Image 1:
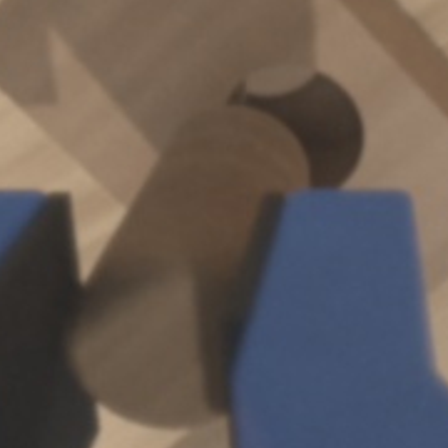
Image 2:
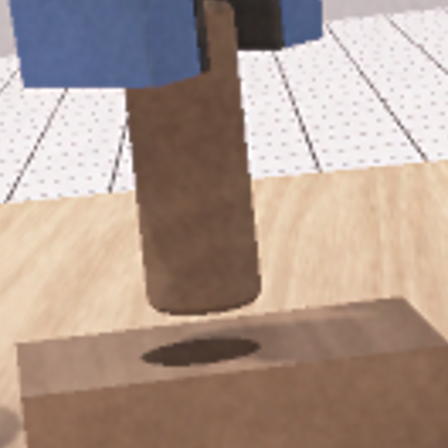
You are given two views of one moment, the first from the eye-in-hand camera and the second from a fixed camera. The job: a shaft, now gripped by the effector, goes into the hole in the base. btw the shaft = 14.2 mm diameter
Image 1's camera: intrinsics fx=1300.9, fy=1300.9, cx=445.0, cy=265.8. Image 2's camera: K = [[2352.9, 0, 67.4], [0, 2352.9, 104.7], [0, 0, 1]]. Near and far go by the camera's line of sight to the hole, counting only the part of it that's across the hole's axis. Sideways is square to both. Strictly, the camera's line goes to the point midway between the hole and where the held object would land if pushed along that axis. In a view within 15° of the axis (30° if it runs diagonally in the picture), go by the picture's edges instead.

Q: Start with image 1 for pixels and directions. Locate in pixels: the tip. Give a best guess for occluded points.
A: [237, 172]
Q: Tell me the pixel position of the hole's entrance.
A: [292, 134]
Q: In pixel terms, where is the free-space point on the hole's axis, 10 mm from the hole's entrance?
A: [277, 172]
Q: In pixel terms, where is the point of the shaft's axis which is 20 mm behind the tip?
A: [202, 255]
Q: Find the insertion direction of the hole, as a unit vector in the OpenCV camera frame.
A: [0.03, -0.44, 0.90]
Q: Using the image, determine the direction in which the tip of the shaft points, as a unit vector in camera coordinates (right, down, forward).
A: [0.00, -0.41, 0.91]
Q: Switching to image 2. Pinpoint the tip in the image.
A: [205, 303]
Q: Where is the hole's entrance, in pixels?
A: [200, 351]
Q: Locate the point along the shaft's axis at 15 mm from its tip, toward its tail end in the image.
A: [192, 184]
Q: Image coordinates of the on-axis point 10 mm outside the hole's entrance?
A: [191, 270]
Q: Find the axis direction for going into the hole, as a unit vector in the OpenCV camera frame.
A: [0.12, 0.99, 0.10]
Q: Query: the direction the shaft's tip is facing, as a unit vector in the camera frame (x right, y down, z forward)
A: [0.11, 0.98, 0.14]
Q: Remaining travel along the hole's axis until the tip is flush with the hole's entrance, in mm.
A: 4.9 mm
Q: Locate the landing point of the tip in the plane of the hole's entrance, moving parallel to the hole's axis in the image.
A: [209, 341]
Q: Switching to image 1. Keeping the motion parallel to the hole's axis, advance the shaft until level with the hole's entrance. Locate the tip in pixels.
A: [245, 154]
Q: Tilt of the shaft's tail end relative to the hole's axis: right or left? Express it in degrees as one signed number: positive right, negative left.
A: 1
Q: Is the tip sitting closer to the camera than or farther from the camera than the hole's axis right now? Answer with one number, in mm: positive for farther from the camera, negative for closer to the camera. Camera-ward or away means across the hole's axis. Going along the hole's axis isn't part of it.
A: 4.0
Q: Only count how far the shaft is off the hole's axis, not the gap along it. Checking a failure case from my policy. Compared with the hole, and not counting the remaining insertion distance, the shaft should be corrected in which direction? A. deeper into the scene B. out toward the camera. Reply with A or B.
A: B
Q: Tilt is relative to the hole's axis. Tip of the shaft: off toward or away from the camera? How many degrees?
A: Away, 2°
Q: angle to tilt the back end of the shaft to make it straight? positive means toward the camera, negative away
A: -2°
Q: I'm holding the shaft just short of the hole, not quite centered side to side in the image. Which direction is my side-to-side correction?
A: Rightward.
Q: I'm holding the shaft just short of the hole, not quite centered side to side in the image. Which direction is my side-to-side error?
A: Leftward.
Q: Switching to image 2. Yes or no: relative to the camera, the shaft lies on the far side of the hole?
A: Yes
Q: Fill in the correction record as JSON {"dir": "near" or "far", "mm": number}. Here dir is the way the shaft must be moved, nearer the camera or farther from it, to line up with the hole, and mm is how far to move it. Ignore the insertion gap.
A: {"dir": "near", "mm": 5.1}
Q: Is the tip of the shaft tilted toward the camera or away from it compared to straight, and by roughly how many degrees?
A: Away from the camera, 2°
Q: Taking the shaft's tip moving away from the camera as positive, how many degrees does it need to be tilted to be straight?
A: -2°
